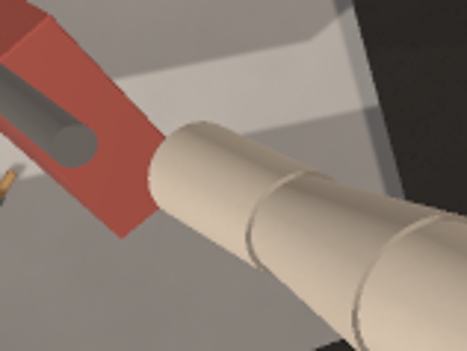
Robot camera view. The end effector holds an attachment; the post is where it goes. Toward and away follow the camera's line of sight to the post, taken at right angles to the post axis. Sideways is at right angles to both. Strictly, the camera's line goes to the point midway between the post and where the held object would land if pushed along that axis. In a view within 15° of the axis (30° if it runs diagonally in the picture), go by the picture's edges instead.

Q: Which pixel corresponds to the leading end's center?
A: [192, 168]
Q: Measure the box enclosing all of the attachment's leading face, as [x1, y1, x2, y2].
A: [146, 120, 237, 215]
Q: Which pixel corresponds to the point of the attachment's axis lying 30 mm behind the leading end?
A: [434, 299]
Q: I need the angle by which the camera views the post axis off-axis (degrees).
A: 41°
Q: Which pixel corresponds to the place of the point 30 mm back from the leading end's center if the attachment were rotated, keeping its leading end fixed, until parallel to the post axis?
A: [401, 310]
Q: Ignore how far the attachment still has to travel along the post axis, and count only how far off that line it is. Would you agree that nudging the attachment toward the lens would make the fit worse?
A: No
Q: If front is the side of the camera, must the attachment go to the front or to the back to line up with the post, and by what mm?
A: To the front, 3.3 mm.
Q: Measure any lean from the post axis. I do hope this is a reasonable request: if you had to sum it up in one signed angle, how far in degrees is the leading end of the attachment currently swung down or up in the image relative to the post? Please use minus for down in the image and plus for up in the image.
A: -6°
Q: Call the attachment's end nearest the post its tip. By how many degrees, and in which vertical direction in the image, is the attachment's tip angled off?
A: 6° down
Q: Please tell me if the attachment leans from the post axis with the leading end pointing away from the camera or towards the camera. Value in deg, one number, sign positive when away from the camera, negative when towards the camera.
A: -5
